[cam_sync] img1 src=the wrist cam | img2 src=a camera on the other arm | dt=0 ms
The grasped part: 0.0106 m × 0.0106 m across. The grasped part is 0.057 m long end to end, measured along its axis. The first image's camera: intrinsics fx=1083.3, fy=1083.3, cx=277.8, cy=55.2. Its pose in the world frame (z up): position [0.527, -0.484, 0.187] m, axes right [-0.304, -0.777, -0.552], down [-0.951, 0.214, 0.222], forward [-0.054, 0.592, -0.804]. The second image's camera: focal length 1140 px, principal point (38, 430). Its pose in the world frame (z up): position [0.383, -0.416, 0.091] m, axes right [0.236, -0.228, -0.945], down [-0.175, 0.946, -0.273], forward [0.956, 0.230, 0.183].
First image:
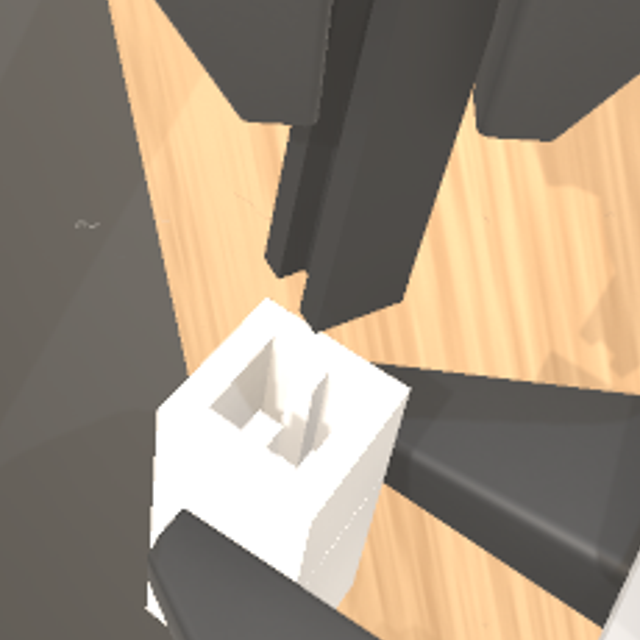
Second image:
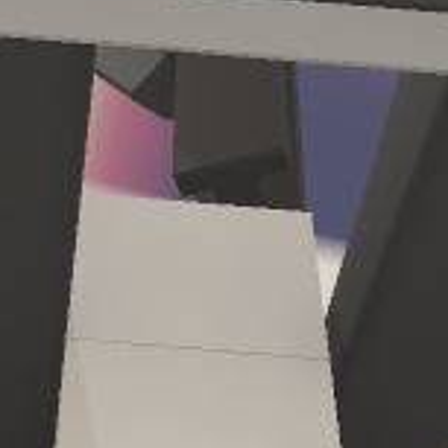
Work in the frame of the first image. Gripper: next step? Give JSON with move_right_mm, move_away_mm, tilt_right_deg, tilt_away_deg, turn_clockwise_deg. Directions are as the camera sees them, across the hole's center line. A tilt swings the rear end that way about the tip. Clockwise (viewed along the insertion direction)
{"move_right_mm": -2.4, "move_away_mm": -6.1, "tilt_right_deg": -2, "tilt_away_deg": 0, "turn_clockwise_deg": -25}
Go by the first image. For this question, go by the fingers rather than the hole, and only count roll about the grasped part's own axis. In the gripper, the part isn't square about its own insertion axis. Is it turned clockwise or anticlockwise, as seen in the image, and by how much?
anticlockwise, 31°
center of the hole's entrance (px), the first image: (287, 396)
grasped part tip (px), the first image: (331, 282)
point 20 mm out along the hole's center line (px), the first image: (309, 273)
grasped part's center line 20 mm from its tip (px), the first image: (368, 142)
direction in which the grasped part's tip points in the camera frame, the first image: [-0.14, 0.78, 0.61]
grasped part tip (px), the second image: (241, 204)
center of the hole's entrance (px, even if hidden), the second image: (176, 283)
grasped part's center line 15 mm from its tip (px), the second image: (239, 107)
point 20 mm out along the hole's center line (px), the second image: (174, 146)
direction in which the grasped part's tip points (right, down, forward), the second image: [-0.09, 0.80, -0.60]
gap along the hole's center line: 12.4 mm
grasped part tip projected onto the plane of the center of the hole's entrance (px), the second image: (247, 293)
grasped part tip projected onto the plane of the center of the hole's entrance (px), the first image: (317, 355)
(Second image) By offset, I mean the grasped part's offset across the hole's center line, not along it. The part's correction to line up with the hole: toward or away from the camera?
Toward
